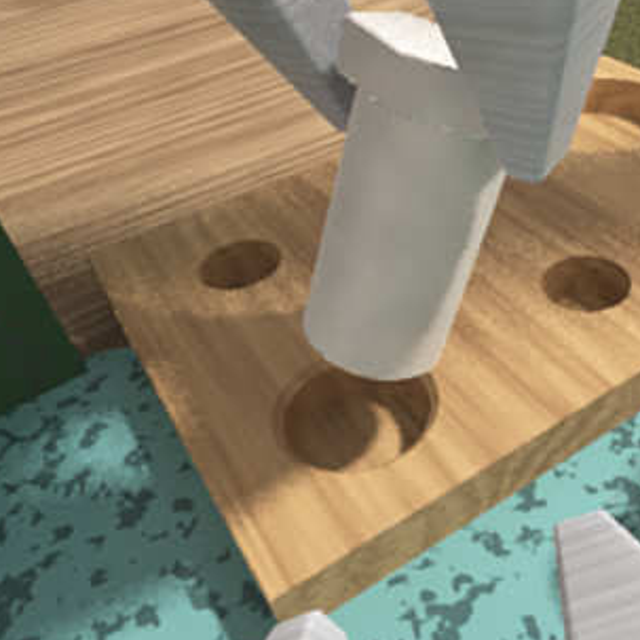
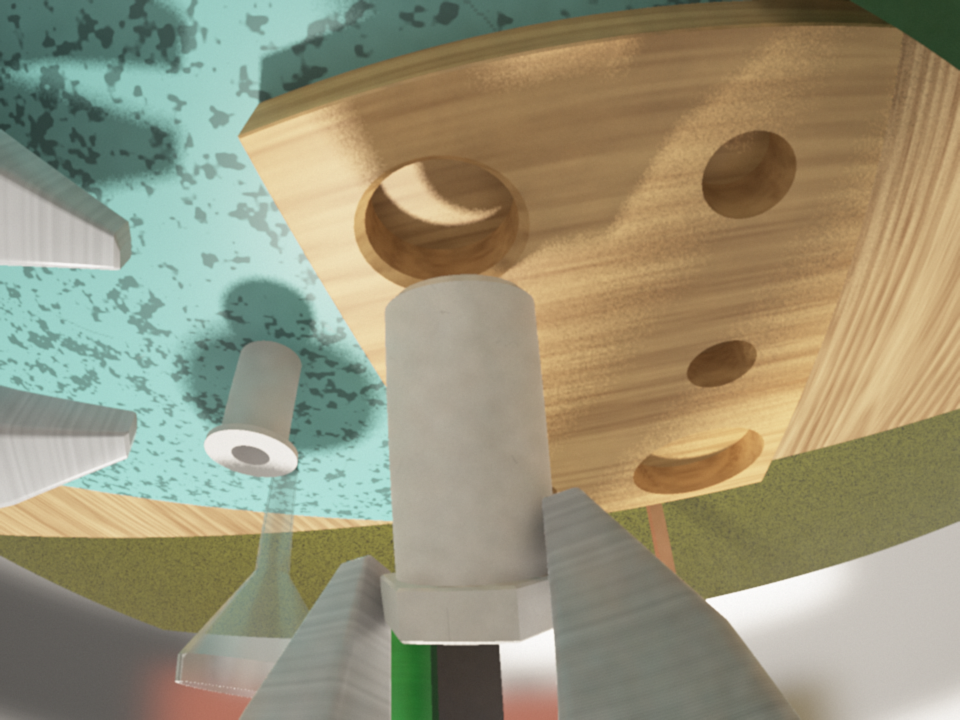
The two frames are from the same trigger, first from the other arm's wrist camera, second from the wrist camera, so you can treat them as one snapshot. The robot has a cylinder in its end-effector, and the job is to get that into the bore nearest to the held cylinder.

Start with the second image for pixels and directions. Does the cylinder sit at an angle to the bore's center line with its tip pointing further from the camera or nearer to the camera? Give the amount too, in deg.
24 deg nearer
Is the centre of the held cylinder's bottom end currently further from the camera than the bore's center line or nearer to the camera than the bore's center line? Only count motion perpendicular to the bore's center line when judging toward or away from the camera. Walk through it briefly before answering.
The second image: tip at [459, 300], bore at [441, 231]
The first image: tip at [371, 342], bore at [355, 406]
Let g be the gap along the axis, d the offset away from the second image's camera, and s the offset to the right in the second image
s ≈ 3.3 mm
In the second image it looks 13.3 mm out along the axis: 0.61 g + 0.79 d - 0.02 s = 13.3
In the first image it looks 6.4 mm across the axis (right is positive): 1.0 d - 0.05 s = 6.4
Solving: g = 13.4 mm, d = 6.6 mm
So: Further
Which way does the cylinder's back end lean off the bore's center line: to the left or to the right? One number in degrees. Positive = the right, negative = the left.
2
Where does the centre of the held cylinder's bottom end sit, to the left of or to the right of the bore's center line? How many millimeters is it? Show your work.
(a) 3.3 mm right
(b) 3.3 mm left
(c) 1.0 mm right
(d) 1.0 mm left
Tip at [459, 300], bore at [441, 231]
Gap along the axis ≈ 13.4 mm
Pushed straight in, it lands at [457, 255]
Its miss has a component of 16.0 px to the right
Scale that way ≈ 4.84 px/mm
Offset = 16.0 / 4.84 = 3.3 mm
So: a
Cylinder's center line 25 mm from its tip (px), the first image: [402, 235]
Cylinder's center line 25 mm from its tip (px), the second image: [467, 429]
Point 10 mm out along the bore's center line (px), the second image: [441, 263]
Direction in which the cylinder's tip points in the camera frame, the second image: [-0.07, -0.97, 0.25]
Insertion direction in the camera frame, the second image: [-0.05, -0.78, 0.62]
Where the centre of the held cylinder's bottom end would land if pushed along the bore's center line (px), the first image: [381, 386]
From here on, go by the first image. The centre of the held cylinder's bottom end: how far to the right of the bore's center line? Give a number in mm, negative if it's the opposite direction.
6.3
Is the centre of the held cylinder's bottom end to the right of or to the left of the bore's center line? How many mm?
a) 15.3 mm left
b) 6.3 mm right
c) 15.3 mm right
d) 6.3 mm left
b
